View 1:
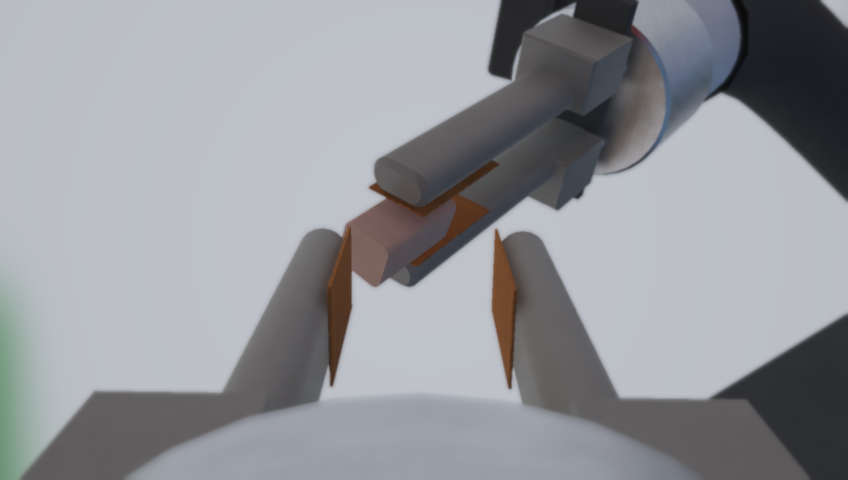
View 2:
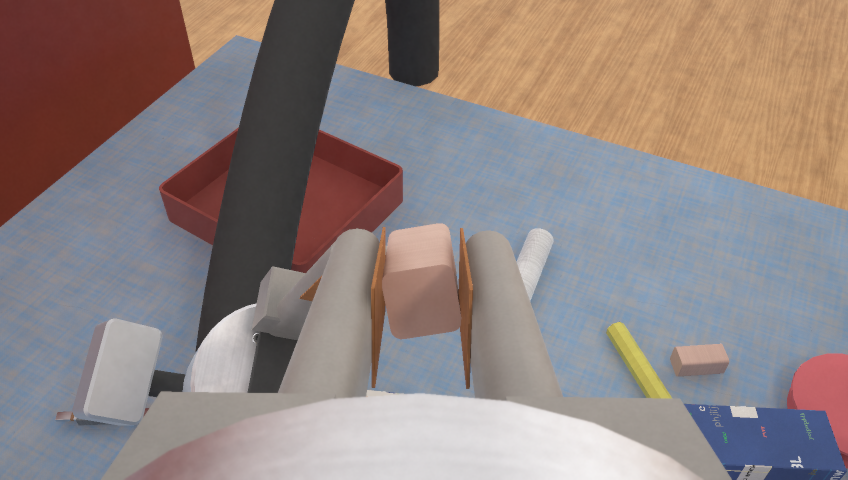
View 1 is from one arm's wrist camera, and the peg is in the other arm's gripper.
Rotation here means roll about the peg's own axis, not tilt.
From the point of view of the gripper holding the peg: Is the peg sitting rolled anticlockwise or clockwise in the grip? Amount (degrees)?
10° anticlockwise

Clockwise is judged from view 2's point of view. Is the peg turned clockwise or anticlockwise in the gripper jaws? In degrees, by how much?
10° anticlockwise

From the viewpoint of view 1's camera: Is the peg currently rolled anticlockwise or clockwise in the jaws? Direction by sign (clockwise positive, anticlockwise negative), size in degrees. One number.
+10
